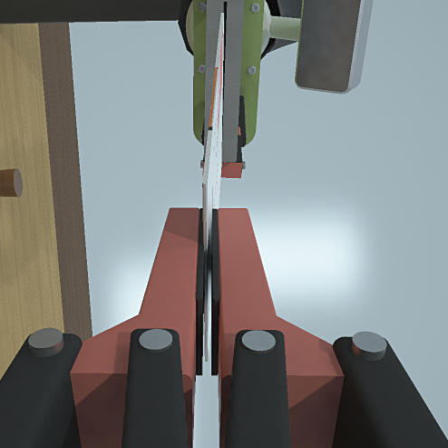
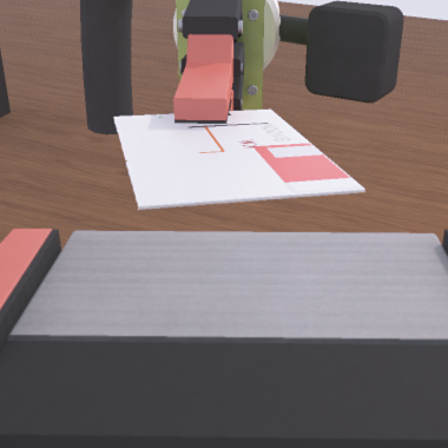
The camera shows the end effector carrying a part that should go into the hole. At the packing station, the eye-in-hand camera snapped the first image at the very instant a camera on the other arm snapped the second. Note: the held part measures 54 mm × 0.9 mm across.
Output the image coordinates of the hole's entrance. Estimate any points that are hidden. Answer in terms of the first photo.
[222, 79]

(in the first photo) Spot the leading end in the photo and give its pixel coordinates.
[221, 97]

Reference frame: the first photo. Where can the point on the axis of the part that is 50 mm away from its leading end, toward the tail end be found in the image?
[214, 187]

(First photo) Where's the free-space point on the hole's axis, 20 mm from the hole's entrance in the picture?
[221, 89]

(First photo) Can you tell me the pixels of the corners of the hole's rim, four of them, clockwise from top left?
[223, 4], [227, 4], [222, 144], [219, 144]

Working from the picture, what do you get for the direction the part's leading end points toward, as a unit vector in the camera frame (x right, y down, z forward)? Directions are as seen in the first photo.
[0.06, -0.69, 0.72]

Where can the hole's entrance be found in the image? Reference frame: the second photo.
[253, 265]

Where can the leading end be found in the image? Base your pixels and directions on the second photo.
[256, 199]

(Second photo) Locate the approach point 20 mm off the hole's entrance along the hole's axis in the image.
[255, 223]

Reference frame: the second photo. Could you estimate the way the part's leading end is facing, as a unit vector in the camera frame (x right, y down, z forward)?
[0.24, 0.43, -0.87]

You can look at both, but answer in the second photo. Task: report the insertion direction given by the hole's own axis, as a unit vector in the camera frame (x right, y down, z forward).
[-0.02, 0.46, -0.89]

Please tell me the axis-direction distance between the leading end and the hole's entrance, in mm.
34.2 mm

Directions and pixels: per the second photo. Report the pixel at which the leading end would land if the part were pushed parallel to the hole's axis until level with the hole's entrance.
[253, 265]

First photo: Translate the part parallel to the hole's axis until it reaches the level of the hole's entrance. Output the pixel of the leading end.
[222, 78]

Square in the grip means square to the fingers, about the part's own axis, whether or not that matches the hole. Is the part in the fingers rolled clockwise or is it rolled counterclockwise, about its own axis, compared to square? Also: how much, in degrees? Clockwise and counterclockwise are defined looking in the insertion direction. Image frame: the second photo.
counterclockwise, 0.6°

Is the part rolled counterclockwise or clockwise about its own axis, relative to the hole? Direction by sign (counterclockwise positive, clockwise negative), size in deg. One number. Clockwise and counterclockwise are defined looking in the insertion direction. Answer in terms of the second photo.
0.6

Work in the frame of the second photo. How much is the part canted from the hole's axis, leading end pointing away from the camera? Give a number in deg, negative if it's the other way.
-1.2

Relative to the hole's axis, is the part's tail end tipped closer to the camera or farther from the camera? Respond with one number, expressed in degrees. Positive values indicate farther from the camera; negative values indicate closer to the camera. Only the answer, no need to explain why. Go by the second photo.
1.2

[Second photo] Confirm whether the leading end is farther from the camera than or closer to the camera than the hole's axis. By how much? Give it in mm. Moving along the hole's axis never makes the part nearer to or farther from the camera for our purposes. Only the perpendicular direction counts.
0.0 mm

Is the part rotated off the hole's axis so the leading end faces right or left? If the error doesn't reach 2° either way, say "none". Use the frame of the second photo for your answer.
right
